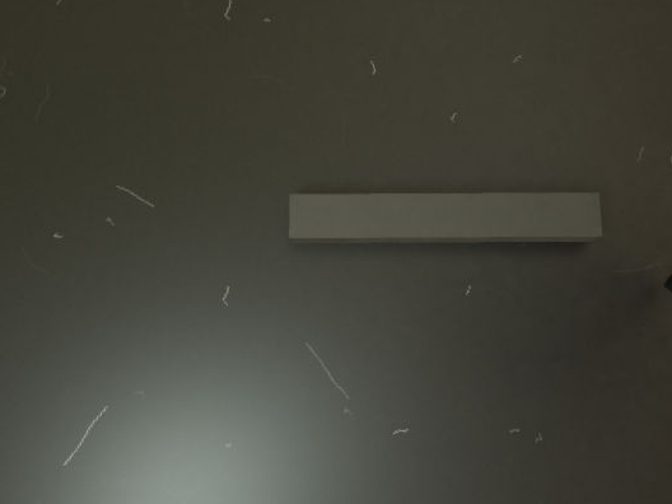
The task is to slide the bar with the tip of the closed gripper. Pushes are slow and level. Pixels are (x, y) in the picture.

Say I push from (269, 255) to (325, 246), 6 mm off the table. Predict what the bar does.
It slides along with almost no turn.
